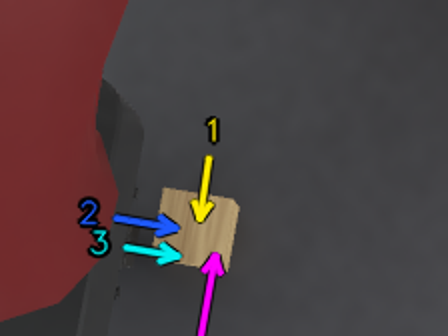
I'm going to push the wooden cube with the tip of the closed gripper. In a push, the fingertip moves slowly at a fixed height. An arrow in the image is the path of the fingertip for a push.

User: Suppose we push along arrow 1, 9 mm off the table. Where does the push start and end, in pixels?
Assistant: From (208, 158) to (200, 219)

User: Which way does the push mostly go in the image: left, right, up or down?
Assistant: down

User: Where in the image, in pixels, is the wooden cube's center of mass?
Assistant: (196, 230)

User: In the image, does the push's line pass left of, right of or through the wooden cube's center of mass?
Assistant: Through it

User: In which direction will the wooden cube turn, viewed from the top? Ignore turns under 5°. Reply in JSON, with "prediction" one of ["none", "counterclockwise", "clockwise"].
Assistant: {"prediction": "none"}
